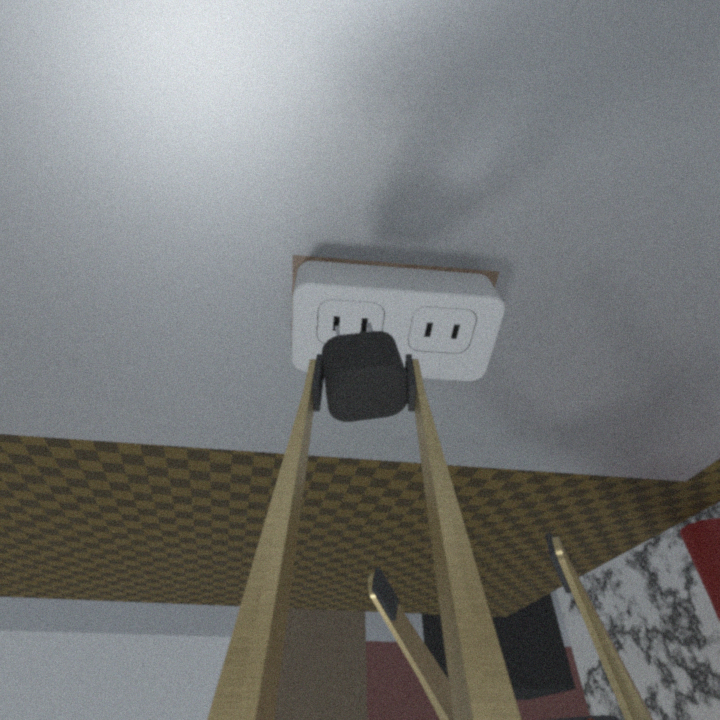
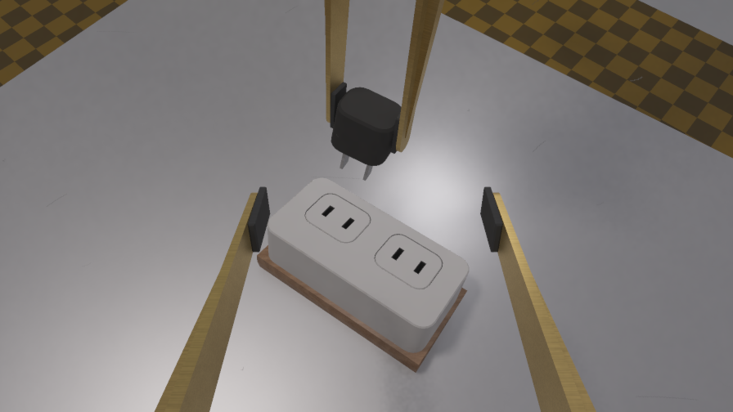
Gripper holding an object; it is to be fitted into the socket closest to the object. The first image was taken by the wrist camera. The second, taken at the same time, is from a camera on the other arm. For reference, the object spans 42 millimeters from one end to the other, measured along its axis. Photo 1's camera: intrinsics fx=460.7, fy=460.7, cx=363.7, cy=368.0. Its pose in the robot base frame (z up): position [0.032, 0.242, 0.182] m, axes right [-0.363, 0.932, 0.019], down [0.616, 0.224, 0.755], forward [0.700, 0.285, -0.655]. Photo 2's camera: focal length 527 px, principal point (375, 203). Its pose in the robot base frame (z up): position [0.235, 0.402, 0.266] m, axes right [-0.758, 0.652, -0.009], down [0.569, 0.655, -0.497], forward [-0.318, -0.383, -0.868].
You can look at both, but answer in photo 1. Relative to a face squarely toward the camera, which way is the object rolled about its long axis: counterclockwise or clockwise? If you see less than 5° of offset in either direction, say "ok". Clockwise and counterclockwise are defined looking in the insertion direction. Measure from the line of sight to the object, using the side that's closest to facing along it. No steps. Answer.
clockwise
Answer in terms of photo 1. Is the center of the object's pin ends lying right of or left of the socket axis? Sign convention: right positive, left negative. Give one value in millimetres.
1.1
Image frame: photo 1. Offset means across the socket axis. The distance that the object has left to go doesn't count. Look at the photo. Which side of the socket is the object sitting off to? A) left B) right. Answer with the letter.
B
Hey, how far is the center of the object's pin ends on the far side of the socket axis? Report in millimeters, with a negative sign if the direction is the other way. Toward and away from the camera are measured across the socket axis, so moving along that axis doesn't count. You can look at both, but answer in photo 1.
-11.4
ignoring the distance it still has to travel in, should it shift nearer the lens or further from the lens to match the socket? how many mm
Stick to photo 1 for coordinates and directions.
further from the lens, 11.4 mm
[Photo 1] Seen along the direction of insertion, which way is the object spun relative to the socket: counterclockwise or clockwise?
It's spun counterclockwise.
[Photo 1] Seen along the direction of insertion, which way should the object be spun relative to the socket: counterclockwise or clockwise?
It should be spun clockwise.
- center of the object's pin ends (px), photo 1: (353, 330)
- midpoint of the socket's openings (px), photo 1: (350, 324)
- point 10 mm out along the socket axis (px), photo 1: (350, 336)
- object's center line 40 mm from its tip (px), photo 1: (367, 393)
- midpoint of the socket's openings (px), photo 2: (338, 217)
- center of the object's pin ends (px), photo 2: (355, 170)
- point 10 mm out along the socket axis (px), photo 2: (339, 204)
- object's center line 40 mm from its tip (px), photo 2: (371, 110)
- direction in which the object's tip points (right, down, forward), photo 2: [-0.20, 0.60, 0.77]
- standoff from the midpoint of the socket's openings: 24.6 mm
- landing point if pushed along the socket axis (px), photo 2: (350, 203)
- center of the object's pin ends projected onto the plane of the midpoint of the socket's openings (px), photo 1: (351, 302)
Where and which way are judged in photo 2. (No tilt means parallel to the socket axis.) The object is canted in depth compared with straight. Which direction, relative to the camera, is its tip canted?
Away from the camera
